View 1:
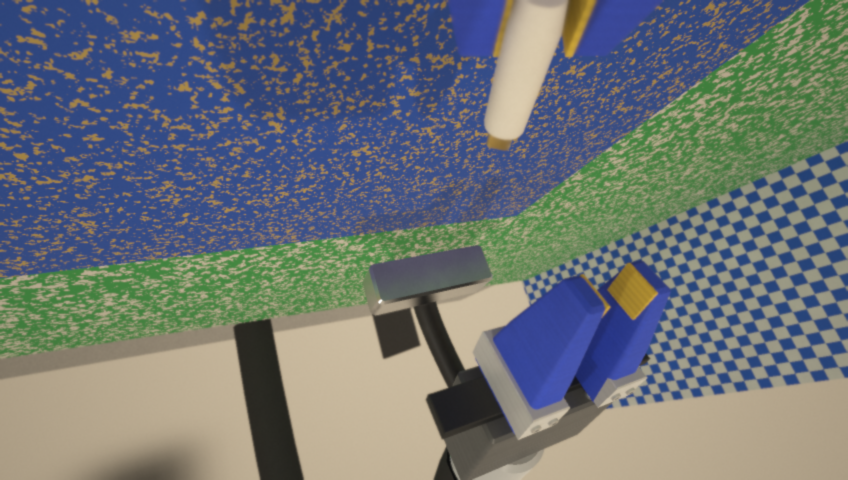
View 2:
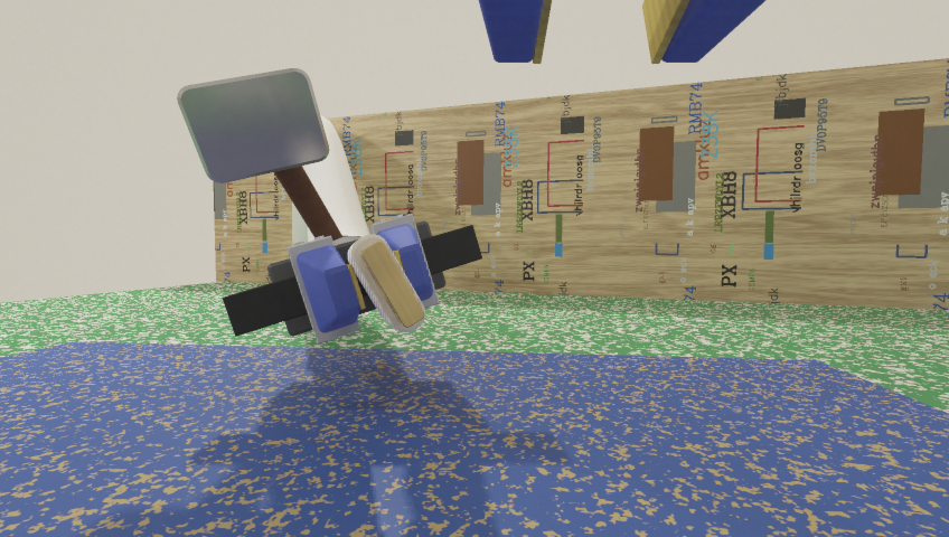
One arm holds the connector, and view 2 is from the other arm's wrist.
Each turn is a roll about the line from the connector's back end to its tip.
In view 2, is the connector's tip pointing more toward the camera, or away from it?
Toward
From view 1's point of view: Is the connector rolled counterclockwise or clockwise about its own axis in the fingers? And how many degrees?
13° clockwise
